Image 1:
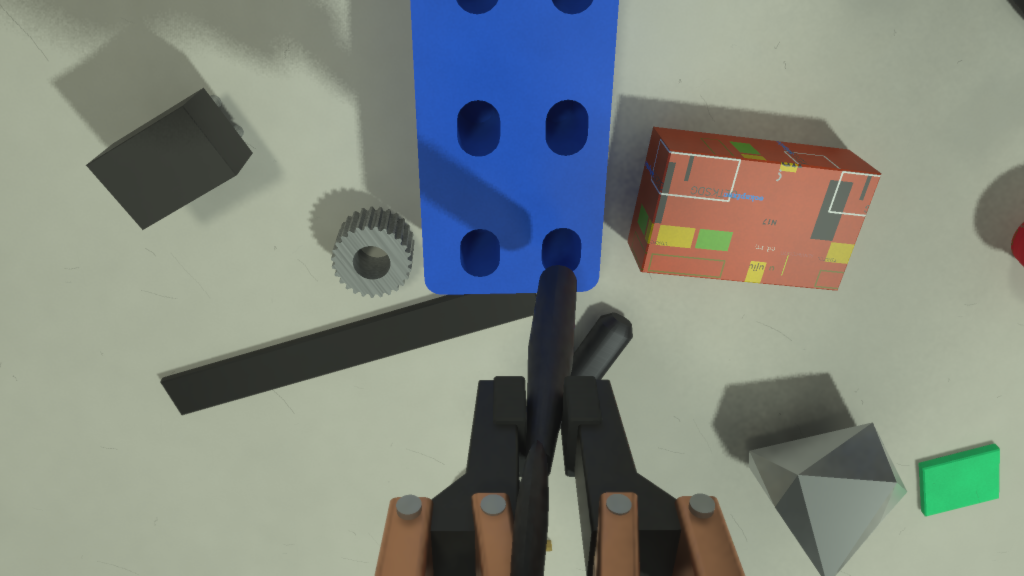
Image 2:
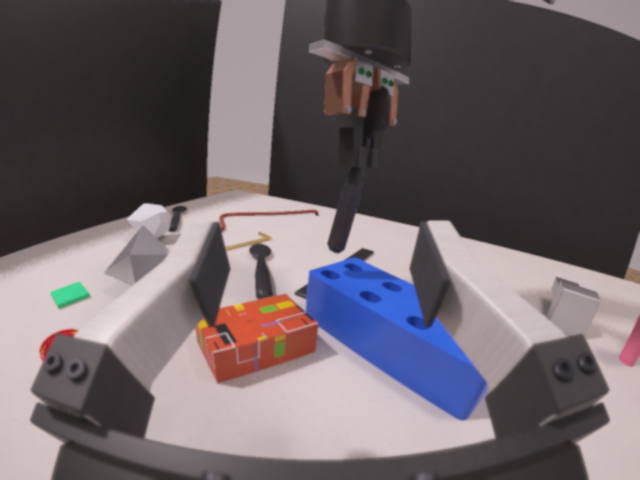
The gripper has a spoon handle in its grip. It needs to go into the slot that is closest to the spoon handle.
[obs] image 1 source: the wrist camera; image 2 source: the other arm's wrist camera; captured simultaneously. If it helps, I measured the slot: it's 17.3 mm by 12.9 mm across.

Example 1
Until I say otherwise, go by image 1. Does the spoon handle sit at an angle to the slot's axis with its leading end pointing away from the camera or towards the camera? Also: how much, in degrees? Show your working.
Leading end at (558, 283)
50 mm back along its center line: (549, 365)
If it were straight, that would be at (580, 379)
The difference has a component of 18.2 px towards the camera
At about 3.3 px/mm, that's 18.2 / 3.3 = 5.5 mm
Its rear end leans asin(5.5 / 50) = 6° that way, so its leading end points away from the camera
Answer: Away, 6°
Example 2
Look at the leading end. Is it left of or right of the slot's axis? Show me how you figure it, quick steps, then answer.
Leading end at (558, 283), slot at (561, 252)
Gap along the axis ≈ 18.8 mm
Pushed straight in, it lands at (552, 256)
Its miss has a component of 10.2 px left
Scale that way ≈ 3.07 px/mm
Offset = 10.2 / 3.07 = 3.3 mm
Answer: Left
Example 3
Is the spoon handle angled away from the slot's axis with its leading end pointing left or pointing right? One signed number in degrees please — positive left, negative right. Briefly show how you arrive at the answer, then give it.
Leading end at (558, 283)
50 mm back along its center line: (549, 365)
If it were straight, that would be at (580, 379)
The difference has a component of 26.7 px left
At about 4.03 px/mm, that's 26.7 / 4.03 = 6.6 mm
Its rear end leans asin(6.6 / 50) = 8° that way, so its leading end points right
Answer: -8
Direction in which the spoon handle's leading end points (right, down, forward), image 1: [0.10, -0.41, 0.91]
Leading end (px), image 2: (334, 251)
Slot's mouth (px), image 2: (330, 274)
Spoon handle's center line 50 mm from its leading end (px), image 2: (352, 189)
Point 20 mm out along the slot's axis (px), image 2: (333, 251)
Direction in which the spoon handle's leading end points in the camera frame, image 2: [-0.26, 0.93, 0.28]
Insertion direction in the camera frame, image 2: [-0.09, 0.94, 0.34]
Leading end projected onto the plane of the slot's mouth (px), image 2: (331, 273)
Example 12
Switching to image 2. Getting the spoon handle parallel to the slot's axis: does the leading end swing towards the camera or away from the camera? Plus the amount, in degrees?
Away, 4°
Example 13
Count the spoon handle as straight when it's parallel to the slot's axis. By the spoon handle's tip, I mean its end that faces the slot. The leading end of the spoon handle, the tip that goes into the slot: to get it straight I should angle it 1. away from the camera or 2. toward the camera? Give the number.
1
